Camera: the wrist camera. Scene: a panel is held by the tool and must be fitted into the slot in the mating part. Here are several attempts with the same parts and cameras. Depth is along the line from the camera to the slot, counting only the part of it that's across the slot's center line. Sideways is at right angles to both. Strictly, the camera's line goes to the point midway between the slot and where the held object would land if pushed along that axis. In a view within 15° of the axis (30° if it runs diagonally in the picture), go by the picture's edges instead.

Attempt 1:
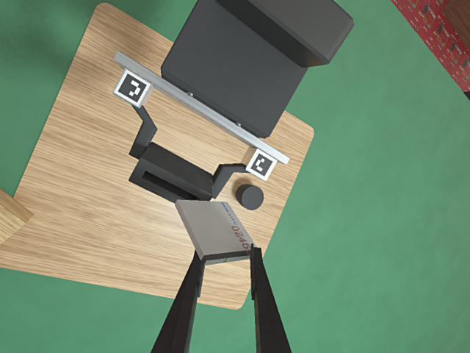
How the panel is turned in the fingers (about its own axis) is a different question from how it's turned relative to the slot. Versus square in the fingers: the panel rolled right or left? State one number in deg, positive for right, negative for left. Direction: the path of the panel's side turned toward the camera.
28
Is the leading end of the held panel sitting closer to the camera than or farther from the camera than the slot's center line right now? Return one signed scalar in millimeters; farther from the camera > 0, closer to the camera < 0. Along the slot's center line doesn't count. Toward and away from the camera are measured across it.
2.1
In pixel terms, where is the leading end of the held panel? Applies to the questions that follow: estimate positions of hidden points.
(202, 203)

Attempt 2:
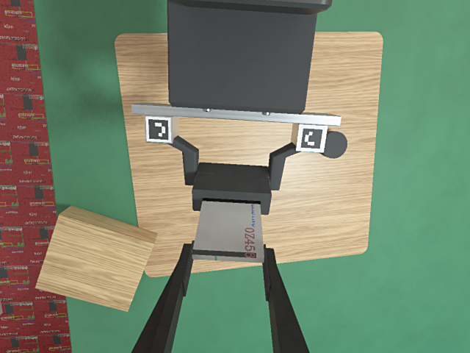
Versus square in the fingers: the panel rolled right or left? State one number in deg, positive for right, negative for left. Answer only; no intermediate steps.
0
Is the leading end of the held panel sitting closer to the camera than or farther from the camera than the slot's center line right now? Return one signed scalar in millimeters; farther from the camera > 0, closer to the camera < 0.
0.0
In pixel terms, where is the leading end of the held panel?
(231, 204)

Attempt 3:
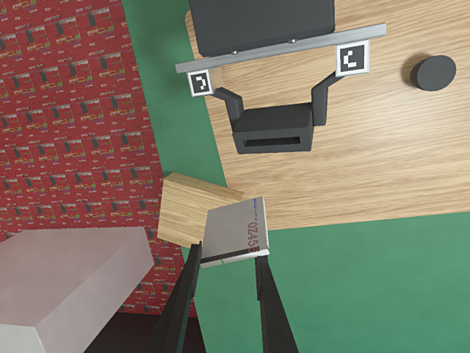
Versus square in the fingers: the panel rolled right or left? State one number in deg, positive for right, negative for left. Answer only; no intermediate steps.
-23
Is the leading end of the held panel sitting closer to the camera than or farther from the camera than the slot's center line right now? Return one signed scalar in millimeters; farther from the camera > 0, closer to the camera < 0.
27.2
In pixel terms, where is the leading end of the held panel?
(235, 205)

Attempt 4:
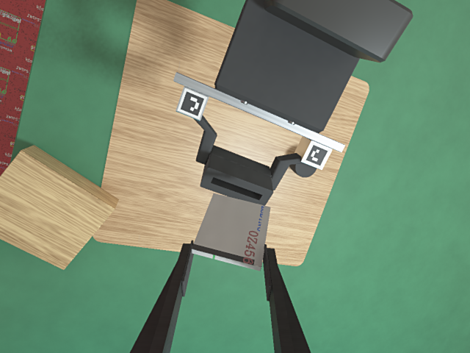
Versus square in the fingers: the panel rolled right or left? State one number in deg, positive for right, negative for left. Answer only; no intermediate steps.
5
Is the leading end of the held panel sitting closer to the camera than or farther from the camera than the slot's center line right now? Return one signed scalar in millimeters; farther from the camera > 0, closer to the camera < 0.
-6.8
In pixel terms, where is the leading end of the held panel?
(241, 201)

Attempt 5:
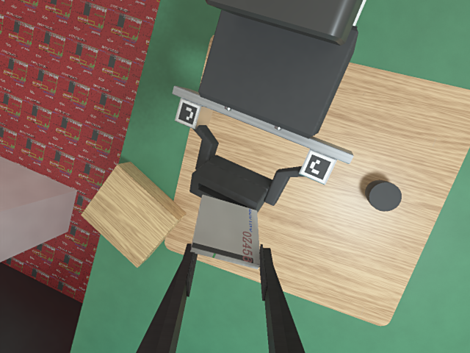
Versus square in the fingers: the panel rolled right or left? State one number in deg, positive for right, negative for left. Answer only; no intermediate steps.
17
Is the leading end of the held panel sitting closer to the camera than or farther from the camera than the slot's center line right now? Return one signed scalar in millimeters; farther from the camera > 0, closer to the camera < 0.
-8.2
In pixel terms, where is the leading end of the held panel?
(229, 204)

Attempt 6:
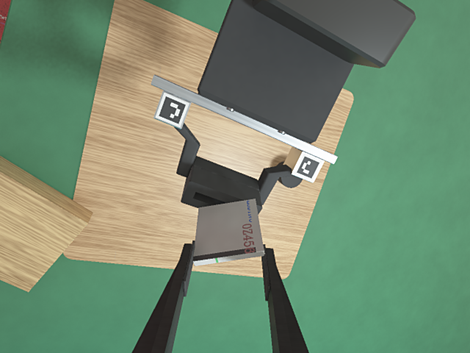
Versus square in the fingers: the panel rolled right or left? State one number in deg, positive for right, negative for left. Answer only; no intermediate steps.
-13
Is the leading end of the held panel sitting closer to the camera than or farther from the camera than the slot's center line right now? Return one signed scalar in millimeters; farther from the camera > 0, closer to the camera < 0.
-0.4
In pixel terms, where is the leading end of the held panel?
(227, 205)
